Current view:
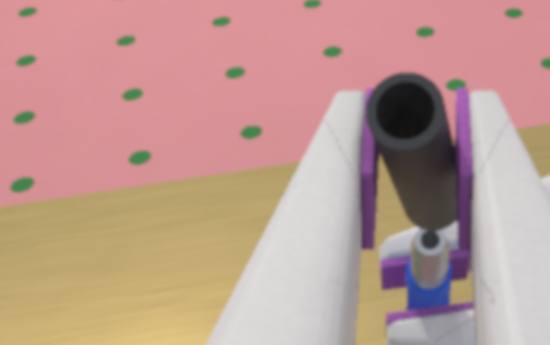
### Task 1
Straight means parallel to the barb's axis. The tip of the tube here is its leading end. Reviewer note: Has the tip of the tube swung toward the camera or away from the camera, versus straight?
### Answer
The tip has swung 9° away from the camera.
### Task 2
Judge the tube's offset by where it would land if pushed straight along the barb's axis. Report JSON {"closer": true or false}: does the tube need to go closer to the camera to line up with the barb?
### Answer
{"closer": false}
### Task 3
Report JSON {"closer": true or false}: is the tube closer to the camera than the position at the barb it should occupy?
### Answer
{"closer": true}
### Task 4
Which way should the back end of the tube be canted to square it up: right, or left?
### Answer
It should be canted right.
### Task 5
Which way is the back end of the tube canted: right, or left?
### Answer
It's canted left.
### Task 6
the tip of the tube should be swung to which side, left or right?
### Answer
left
